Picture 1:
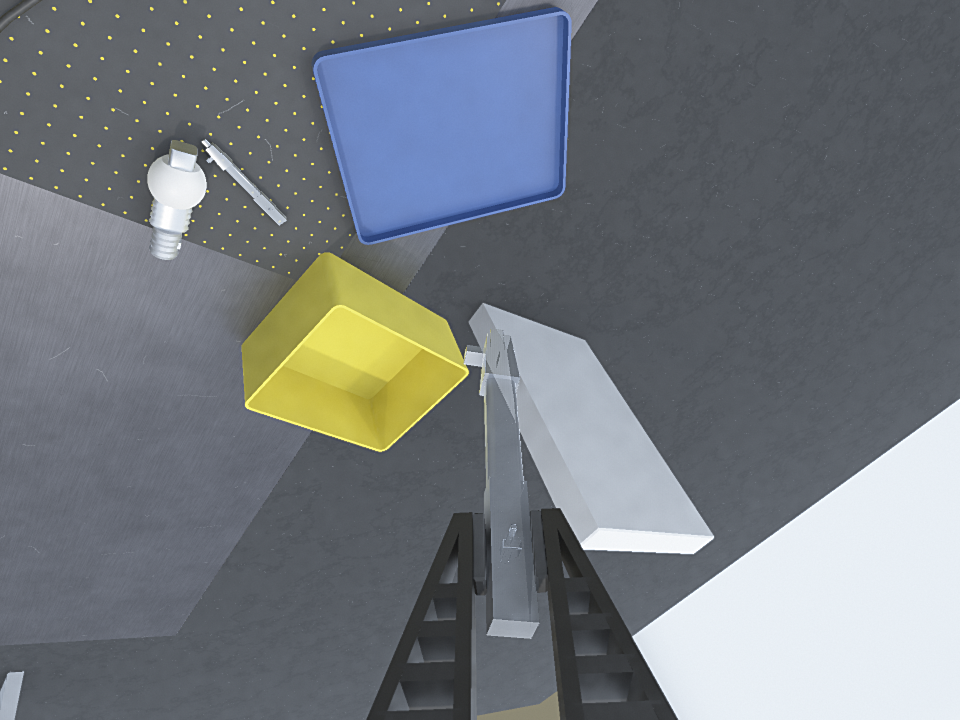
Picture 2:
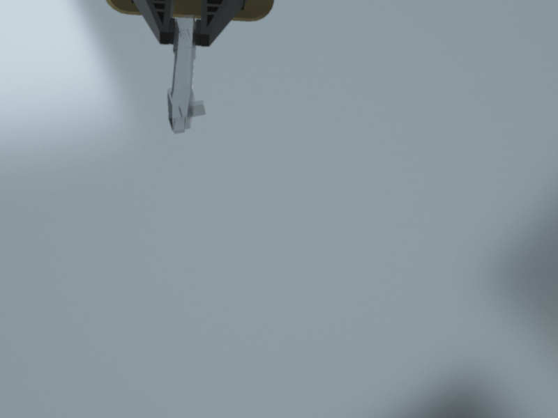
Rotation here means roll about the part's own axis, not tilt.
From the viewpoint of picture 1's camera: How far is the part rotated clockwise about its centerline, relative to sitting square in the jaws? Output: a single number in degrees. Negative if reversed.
14.4
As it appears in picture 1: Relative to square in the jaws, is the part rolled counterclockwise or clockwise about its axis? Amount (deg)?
clockwise, 14.4 deg
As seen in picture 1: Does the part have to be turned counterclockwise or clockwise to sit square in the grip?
counterclockwise
